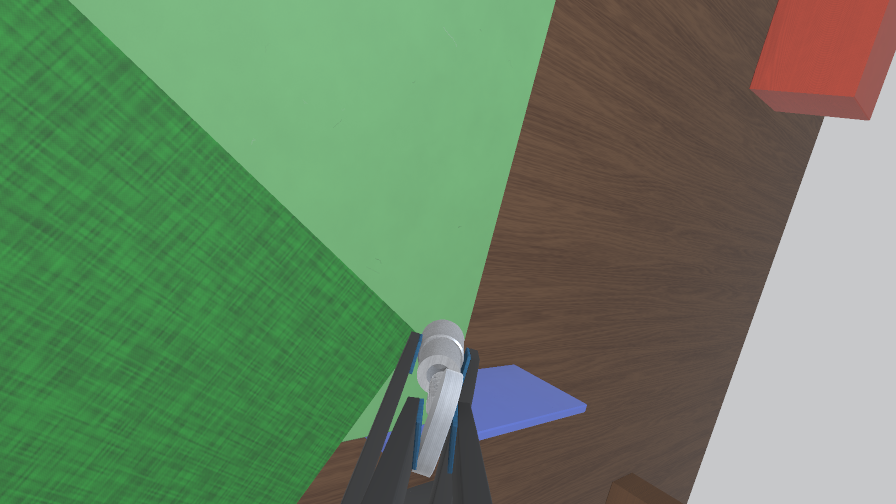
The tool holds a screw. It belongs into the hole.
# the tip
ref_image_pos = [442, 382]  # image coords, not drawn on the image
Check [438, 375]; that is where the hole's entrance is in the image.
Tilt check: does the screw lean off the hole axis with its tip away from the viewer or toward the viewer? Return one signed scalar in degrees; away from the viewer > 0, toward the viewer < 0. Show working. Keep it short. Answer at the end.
Tip at [442, 382]
50 mm back along its center line: [435, 436]
If it were straight, that would be at [435, 450]
The difference has a component of 13.2 px toward the viewer
At about 2.89 px/mm, that's 13.2 / 2.89 = 4.6 mm
Its rear end leans asin(4.6 / 50) = 5° that way, so its tip points away from the viewer
So: 5
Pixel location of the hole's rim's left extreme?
[426, 374]
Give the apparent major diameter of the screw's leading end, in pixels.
24 px
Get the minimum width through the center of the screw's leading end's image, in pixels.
23 px
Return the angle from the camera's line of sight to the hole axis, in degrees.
24°
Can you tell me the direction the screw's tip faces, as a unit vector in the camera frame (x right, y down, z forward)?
[0.04, -0.11, 0.99]
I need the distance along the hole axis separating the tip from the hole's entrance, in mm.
9.6 mm
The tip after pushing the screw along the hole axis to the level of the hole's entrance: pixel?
[443, 373]
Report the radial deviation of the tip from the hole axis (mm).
2.3 mm
